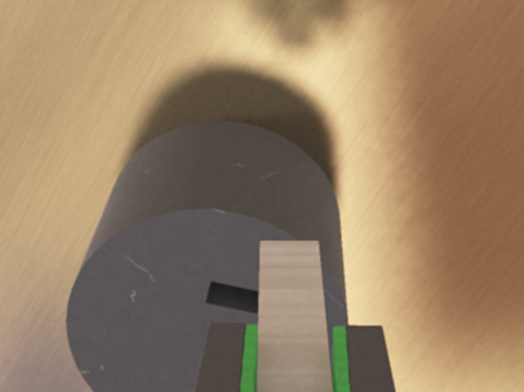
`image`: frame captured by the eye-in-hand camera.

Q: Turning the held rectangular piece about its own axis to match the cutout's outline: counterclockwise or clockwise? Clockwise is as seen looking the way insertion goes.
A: clockwise
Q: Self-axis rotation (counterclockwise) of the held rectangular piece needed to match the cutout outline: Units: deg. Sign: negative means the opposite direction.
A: -13.2
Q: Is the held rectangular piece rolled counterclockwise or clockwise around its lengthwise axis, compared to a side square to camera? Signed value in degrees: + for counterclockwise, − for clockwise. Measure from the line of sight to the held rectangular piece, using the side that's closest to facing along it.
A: -2.1
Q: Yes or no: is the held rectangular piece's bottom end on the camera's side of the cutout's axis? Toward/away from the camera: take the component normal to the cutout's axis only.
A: yes
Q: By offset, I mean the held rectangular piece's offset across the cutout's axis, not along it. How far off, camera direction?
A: 19.2 mm too close to the camera.
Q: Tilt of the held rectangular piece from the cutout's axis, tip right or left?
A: left
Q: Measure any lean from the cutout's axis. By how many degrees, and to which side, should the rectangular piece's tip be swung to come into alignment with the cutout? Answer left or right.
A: 1.7 degrees, right
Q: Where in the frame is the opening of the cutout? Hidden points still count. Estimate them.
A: (234, 297)
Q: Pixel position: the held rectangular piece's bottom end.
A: (289, 251)
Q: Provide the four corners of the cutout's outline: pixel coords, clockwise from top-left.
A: (210, 280), (263, 292), (257, 314), (205, 302)
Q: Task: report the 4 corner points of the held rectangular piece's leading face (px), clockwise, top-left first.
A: (263, 241), (315, 241), (315, 260), (263, 261)
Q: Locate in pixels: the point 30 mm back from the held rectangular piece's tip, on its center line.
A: (293, 361)
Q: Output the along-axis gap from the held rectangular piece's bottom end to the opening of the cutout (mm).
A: 12.2 mm
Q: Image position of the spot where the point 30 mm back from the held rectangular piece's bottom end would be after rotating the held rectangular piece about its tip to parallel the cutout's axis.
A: (286, 364)
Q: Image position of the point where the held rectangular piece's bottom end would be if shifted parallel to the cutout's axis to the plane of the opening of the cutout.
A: (290, 216)
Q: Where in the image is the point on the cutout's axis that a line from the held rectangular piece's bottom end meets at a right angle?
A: (229, 337)
